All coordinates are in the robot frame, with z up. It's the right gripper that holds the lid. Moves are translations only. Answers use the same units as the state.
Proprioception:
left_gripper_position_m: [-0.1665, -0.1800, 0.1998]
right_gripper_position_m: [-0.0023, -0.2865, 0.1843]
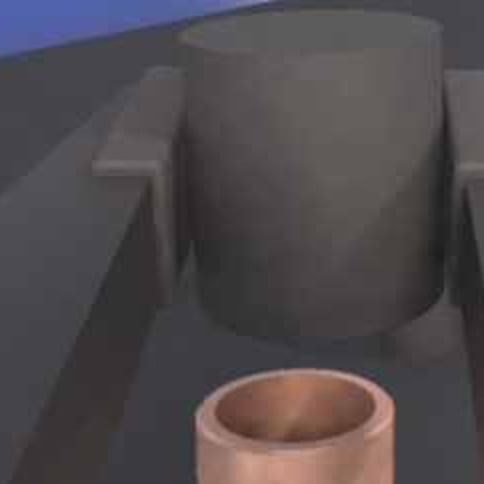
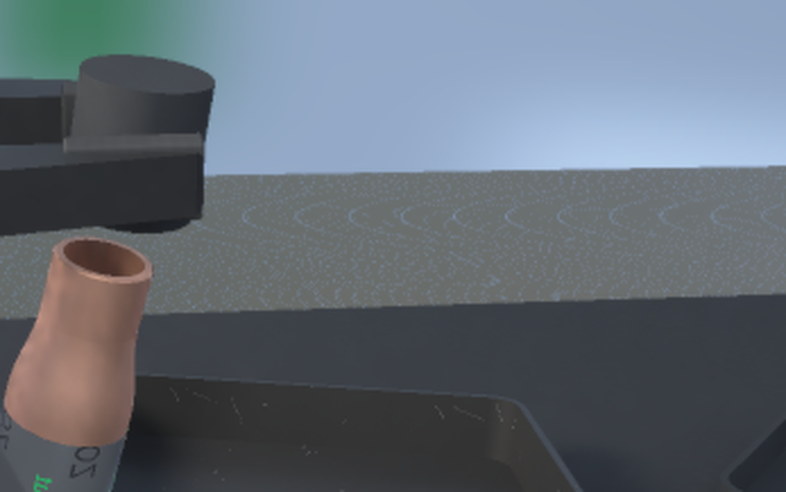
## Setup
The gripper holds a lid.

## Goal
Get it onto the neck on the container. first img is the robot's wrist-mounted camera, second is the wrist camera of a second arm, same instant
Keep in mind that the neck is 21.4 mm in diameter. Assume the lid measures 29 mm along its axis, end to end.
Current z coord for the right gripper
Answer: 0.1843 m
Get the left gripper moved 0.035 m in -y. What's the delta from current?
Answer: [0.0000, -0.0350, 0.0000]
